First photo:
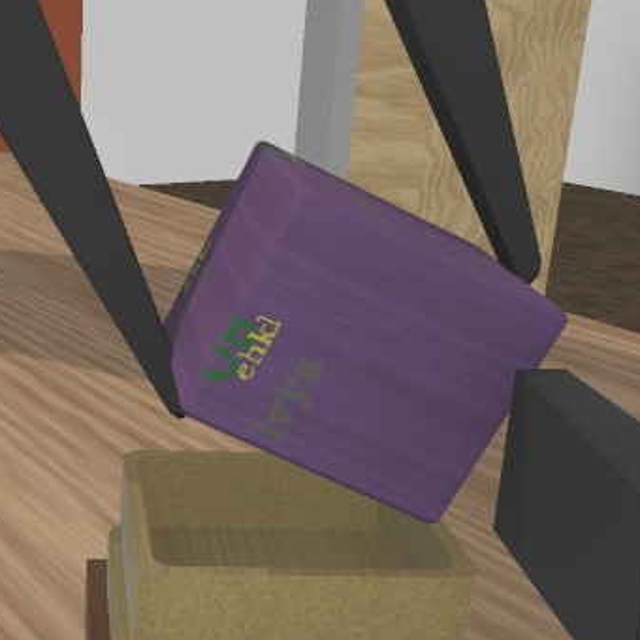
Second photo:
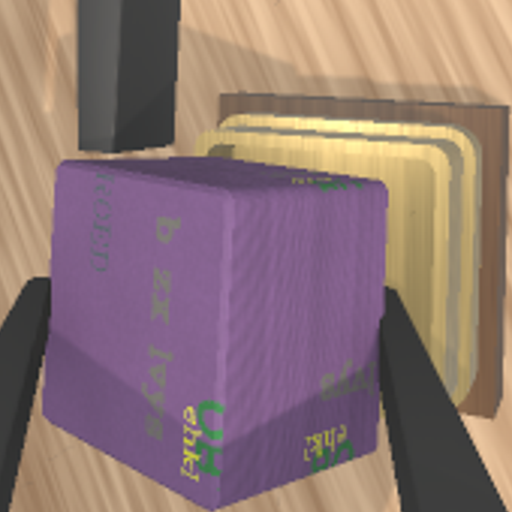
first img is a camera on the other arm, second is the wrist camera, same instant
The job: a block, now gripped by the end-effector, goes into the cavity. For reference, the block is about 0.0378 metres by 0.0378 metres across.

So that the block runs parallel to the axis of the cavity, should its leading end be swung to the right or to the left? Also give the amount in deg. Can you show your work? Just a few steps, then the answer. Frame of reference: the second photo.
Leading end at (286, 290)
30 mm back along its center line: (132, 315)
If it were straight, that would be at (208, 343)
The difference has a component of 85.7 px to the left
At about 7.03 px/mm, that's 85.7 / 7.03 = 12.2 mm
Its rear end leans asin(12.2 / 30) = 24° that way, so its leading end points to the right
=> left, 24°
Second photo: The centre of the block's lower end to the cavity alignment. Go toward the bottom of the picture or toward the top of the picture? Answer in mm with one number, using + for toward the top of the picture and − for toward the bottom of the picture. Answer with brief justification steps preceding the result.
Leading end at (286, 290), cavity at (311, 270)
Gap along the axis ≈ 13.2 mm
Pushed straight in, it lands at (312, 272)
Its miss has a component of 2.1 px toward the bottom of the picture
Scale that way ≈ 6.04 px/mm
Offset = 2.1 / 6.04 = 0.3 mm
=> +0.3
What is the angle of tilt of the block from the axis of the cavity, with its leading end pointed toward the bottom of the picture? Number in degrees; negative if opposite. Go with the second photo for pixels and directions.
+3
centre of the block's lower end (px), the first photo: (287, 419)
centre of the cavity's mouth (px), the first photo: (281, 506)
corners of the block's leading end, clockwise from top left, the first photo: (163, 329), (369, 423), (432, 526), (183, 415)
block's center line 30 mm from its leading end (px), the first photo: (397, 229)
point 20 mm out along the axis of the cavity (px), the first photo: (293, 374)
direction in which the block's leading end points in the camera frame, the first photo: [-0.43, 0.83, 0.35]
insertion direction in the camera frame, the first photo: [-0.02, 0.93, 0.35]
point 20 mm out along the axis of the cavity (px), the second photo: (270, 297)
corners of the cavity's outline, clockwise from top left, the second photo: (206, 142), (435, 159), (429, 412), (199, 371)
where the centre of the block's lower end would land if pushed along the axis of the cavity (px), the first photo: (280, 505)
